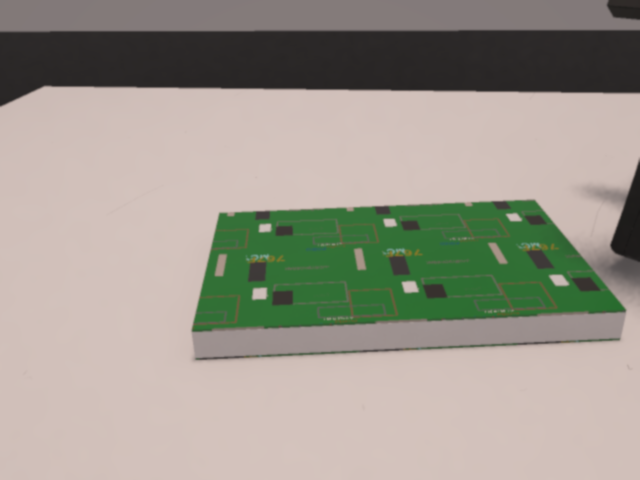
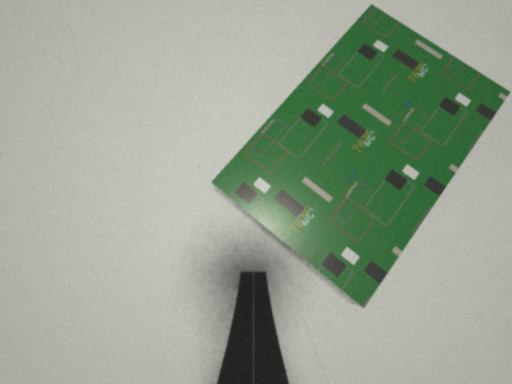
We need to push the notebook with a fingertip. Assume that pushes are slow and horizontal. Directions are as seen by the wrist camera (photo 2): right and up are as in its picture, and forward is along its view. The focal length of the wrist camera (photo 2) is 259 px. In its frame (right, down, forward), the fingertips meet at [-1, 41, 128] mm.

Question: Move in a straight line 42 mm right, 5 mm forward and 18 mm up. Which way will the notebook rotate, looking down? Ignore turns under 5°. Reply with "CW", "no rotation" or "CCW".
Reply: CCW

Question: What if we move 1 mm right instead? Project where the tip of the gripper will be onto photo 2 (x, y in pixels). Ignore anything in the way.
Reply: [255, 276]

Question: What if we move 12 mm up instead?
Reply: [253, 250]
